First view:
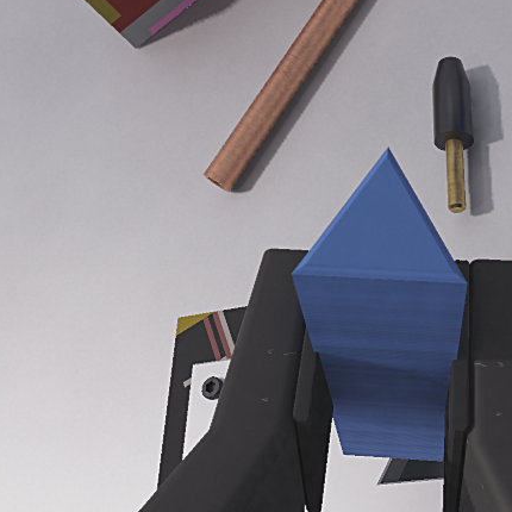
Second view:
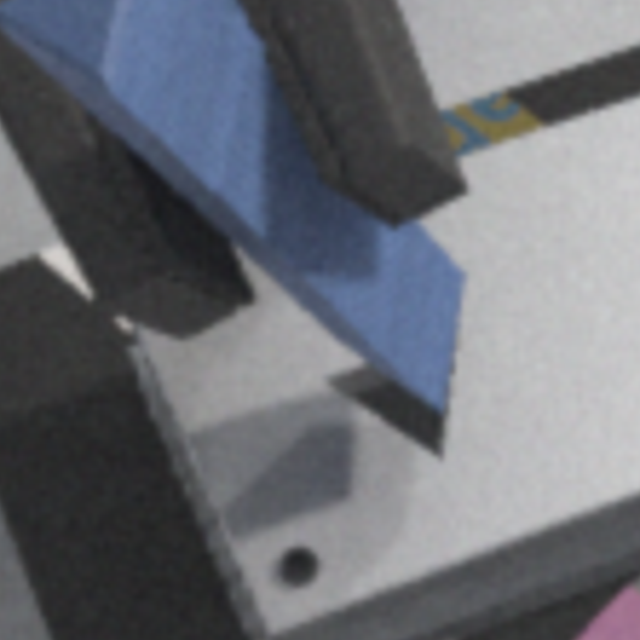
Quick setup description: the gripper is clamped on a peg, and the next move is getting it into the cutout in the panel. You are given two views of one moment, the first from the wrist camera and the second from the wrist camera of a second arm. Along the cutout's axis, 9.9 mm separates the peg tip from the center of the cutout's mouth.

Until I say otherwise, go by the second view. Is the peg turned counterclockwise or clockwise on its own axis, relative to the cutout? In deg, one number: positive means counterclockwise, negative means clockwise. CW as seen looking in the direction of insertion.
-4
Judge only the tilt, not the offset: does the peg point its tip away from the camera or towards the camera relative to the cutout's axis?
away
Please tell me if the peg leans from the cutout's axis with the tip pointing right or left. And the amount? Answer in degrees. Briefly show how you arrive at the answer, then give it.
Tip at (417, 345)
50 mm back along its center line: (205, 130)
If it were straight, that would be at (420, 49)
The difference has a component of 215.4 px left
At about 12.18 px/mm, that's 215.4 / 12.18 = 17.7 mm
Its back end leans asin(17.7 / 50) = 21° that way, so its tip points right
=> 21° right
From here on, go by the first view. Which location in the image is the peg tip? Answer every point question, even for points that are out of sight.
(394, 430)
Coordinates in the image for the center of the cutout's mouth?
(423, 450)
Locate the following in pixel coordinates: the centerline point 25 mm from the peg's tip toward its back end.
(391, 384)
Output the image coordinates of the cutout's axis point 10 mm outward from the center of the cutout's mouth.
(399, 435)
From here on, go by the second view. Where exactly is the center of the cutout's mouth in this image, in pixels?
(406, 388)
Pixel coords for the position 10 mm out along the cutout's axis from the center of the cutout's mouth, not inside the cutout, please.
(406, 341)
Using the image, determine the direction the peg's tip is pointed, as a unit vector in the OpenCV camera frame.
[0.37, 0.21, 0.90]
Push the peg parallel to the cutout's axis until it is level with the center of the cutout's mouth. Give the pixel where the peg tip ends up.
(417, 392)
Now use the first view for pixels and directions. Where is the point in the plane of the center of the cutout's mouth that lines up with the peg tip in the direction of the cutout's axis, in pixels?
(418, 446)
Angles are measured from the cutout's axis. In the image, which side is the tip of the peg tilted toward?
Left
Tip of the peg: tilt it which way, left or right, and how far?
22° to the right
